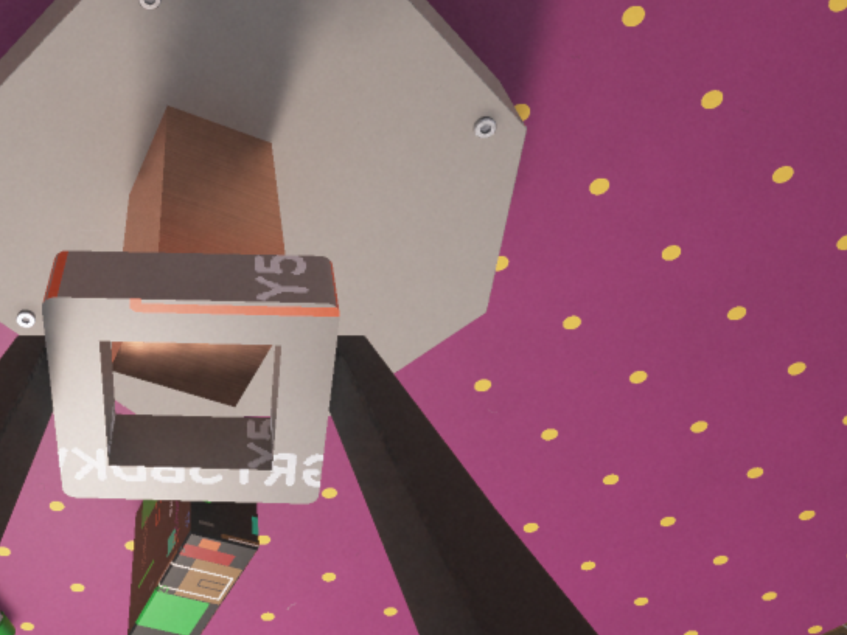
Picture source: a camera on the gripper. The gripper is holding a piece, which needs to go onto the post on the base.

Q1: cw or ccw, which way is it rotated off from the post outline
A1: ccw
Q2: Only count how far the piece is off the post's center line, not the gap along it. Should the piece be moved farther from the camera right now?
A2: No
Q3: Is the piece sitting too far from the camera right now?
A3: Yes
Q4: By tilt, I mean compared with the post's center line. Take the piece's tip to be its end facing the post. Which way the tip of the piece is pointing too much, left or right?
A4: It points too much to the right.
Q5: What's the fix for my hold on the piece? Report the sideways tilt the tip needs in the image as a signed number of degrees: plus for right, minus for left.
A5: -1.6°
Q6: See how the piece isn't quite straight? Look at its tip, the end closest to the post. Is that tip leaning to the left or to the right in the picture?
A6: Right
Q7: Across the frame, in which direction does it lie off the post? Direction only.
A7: left
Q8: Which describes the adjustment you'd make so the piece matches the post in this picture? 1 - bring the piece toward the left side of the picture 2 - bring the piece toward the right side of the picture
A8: 2
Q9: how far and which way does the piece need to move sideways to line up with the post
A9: 0.9 mm right
